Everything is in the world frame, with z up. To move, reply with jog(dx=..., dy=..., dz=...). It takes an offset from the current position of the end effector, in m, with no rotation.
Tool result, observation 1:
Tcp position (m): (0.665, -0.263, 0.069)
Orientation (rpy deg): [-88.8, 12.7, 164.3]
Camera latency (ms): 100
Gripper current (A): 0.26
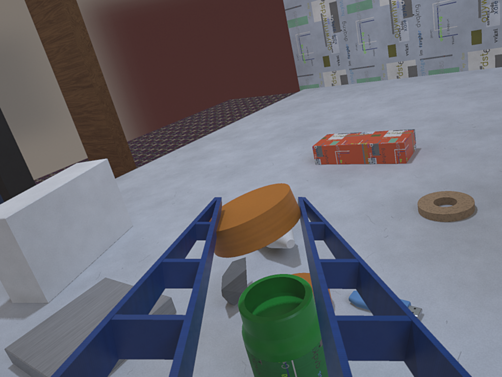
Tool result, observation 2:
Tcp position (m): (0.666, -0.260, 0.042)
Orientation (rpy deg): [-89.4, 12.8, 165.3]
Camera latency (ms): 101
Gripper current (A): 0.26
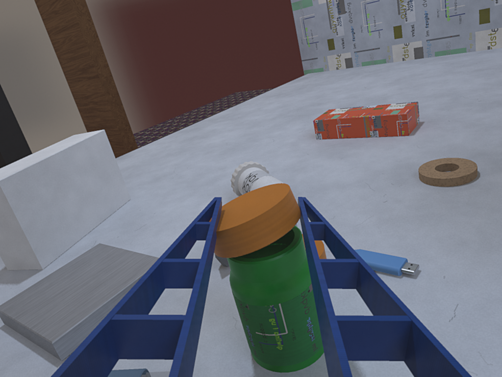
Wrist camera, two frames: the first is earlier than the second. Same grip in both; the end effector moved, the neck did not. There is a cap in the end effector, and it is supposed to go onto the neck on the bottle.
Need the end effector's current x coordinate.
0.666
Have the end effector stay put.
jog(dx=0.000, dy=0.000, dz=0.000)
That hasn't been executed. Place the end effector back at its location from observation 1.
jog(dx=-0.001, dy=-0.003, dz=0.027)
